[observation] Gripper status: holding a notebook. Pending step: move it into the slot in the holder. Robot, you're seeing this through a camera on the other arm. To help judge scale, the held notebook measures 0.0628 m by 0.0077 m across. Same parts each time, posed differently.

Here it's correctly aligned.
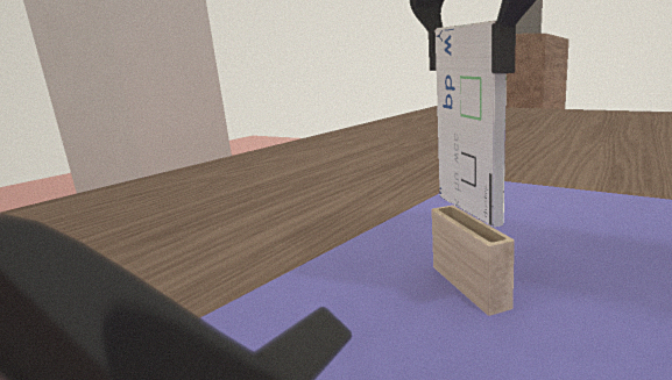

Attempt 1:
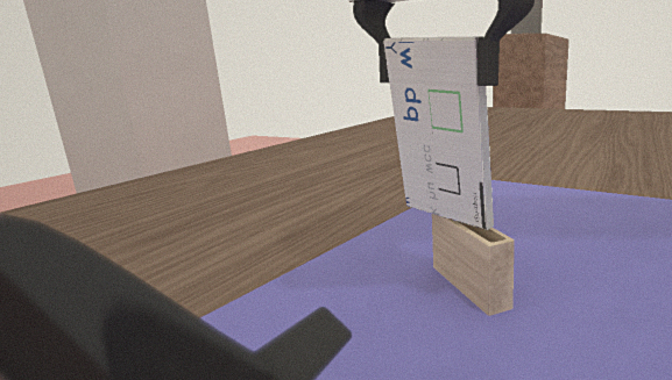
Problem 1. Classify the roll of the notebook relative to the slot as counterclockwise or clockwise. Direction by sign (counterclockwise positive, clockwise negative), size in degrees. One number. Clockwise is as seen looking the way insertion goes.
22
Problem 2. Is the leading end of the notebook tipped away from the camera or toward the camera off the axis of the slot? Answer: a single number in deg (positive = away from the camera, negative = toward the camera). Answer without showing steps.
6
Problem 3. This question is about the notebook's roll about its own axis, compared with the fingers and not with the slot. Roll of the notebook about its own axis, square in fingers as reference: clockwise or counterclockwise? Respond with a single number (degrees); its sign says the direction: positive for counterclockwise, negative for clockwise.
0
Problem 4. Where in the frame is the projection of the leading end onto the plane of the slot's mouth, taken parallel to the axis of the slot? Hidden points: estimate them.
(447, 219)

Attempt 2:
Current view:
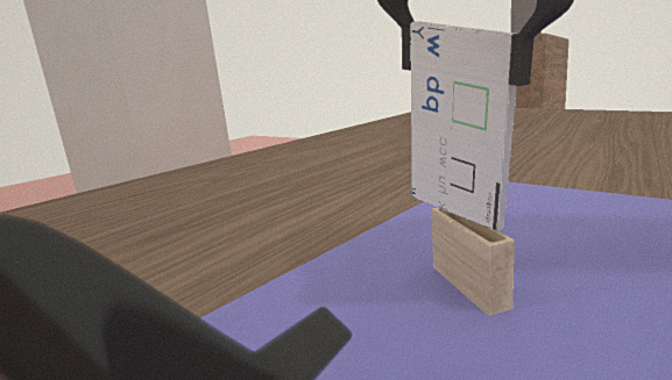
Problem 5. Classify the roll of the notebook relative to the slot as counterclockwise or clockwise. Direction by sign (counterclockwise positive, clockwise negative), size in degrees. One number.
24
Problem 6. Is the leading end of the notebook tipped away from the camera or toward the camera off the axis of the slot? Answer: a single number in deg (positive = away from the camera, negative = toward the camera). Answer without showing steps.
9
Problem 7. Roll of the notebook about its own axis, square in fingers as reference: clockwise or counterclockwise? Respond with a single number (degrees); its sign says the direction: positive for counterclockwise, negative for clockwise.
2
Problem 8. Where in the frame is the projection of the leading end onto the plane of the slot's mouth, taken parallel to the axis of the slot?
(455, 222)
